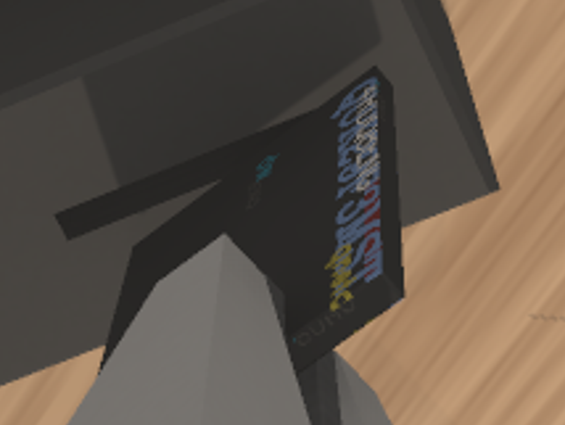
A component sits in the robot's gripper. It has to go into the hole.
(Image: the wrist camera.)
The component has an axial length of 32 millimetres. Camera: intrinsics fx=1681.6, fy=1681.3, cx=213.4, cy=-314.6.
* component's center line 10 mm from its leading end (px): [253, 226]
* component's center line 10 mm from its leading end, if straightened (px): [265, 242]
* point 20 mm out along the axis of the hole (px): [202, 334]

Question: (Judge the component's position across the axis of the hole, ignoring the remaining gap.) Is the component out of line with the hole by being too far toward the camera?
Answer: Yes

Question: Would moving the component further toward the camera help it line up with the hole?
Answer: No
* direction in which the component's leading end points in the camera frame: [0.08, -0.15, 0.99]
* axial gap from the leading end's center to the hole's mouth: 1.5 mm

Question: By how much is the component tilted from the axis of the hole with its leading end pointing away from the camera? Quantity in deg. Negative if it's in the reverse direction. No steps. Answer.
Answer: 7.0

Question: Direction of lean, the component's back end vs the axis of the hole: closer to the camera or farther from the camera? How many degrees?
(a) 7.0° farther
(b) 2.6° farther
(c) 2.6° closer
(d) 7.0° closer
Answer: d

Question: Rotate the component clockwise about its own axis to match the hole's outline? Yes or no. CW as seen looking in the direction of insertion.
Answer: yes
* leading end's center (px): [261, 166]
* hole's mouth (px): [203, 170]
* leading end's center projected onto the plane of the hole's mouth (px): [260, 156]
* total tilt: 8.5°
